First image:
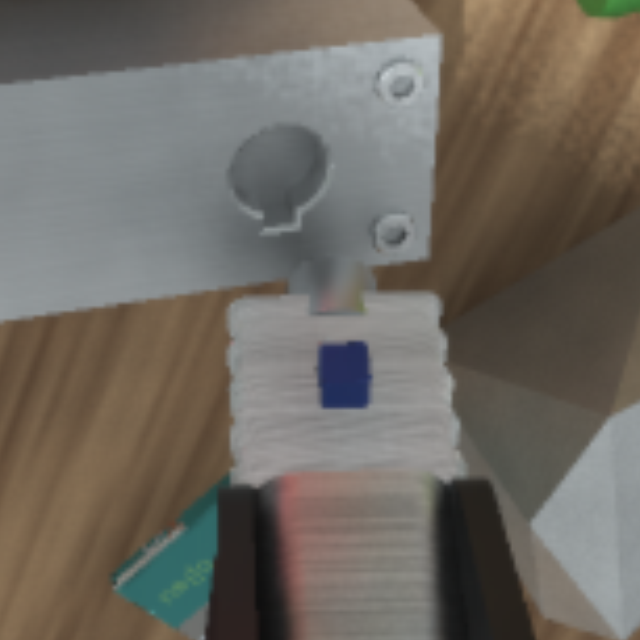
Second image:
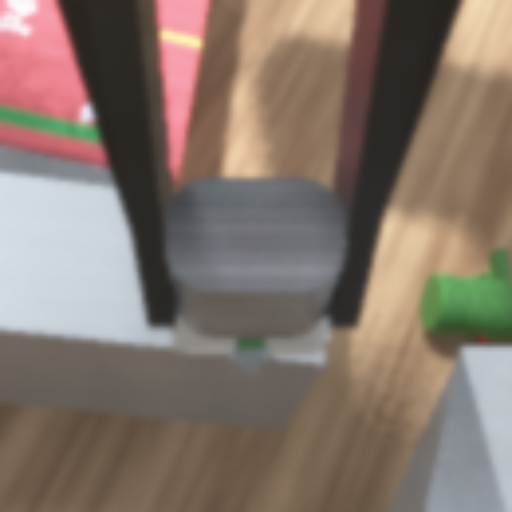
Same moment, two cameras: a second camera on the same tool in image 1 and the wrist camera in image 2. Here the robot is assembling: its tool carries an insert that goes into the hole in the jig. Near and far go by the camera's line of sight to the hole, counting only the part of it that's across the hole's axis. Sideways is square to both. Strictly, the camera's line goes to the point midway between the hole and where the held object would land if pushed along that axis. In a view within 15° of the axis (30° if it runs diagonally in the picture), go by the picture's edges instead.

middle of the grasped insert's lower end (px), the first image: [331, 282]
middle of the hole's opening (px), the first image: [281, 173]
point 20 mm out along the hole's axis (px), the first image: [326, 258]
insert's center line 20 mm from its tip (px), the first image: [342, 417]
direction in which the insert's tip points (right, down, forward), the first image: [-0.02, -0.72, 0.69]
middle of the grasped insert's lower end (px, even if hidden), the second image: [250, 333]
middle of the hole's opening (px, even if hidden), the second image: [215, 274]
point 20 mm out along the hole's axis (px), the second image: [239, 213]
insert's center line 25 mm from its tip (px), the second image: [251, 300]
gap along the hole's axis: 5 mm
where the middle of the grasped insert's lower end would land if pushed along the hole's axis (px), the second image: [243, 345]
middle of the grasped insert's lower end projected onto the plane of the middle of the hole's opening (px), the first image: [320, 261]
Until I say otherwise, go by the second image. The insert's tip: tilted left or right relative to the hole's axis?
right
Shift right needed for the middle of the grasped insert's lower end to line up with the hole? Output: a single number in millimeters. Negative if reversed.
-10
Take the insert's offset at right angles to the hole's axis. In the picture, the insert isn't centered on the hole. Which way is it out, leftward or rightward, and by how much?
Rightward, 10 mm
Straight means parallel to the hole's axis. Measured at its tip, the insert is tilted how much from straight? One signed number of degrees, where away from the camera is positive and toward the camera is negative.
+20°
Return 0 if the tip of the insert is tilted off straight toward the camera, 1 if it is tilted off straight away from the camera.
1
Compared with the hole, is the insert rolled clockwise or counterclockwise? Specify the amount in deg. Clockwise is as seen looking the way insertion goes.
counterclockwise, 2°
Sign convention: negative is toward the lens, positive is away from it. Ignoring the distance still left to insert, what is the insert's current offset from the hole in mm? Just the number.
-12
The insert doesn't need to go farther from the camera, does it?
Yes, it does.
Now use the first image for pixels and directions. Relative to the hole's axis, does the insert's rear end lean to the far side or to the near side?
far side
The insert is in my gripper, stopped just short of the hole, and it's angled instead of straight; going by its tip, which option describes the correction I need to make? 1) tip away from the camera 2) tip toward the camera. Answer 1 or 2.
1
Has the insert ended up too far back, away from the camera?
Yes
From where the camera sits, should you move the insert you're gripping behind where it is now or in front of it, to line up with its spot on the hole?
In front
